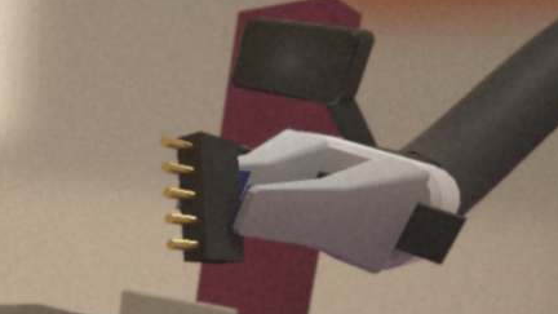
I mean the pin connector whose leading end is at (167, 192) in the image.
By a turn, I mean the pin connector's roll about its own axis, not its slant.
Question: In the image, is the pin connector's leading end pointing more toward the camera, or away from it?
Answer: Toward
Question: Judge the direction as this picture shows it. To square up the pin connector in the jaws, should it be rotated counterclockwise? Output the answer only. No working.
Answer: No
